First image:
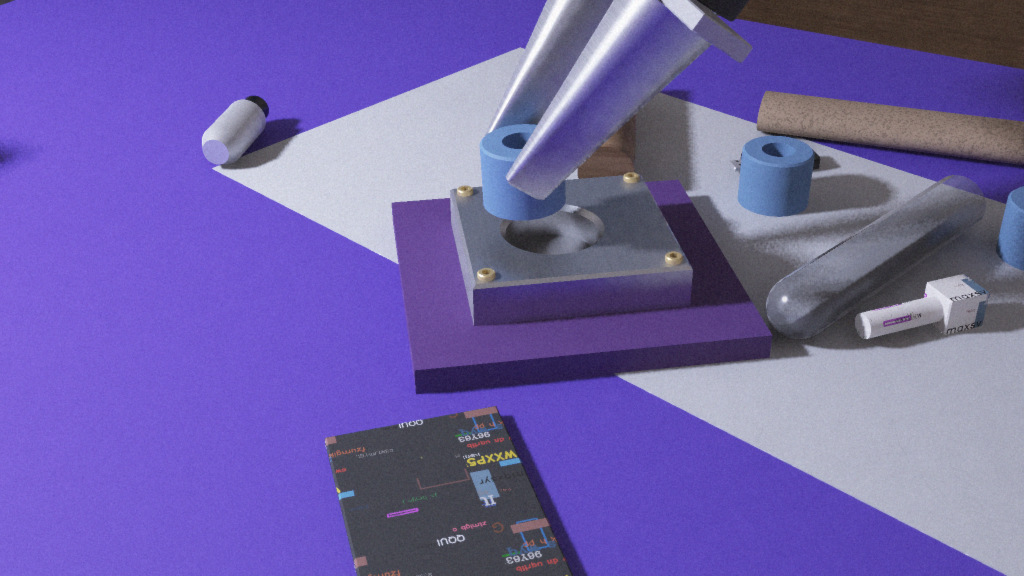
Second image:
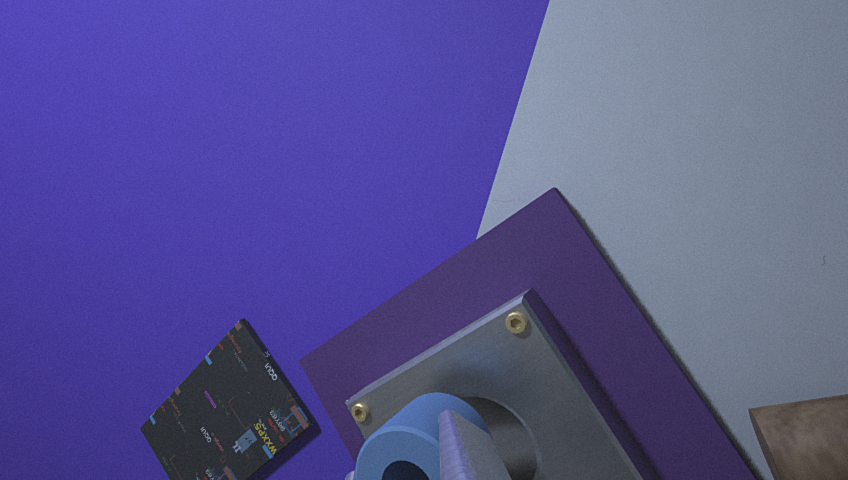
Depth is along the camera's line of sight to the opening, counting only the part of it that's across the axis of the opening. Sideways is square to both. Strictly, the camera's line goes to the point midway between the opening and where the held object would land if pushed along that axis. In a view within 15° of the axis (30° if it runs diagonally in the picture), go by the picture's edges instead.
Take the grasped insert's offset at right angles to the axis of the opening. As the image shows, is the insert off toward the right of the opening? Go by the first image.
No
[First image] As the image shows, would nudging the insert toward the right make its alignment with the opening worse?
No
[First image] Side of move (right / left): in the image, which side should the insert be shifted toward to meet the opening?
Right
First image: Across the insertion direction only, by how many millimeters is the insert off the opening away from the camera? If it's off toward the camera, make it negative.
-2 mm
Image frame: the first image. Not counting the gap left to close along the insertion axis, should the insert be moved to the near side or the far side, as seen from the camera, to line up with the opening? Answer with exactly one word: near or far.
far
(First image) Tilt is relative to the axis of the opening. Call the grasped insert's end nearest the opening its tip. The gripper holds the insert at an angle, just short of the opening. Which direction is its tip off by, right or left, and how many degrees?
Right, 2 degrees
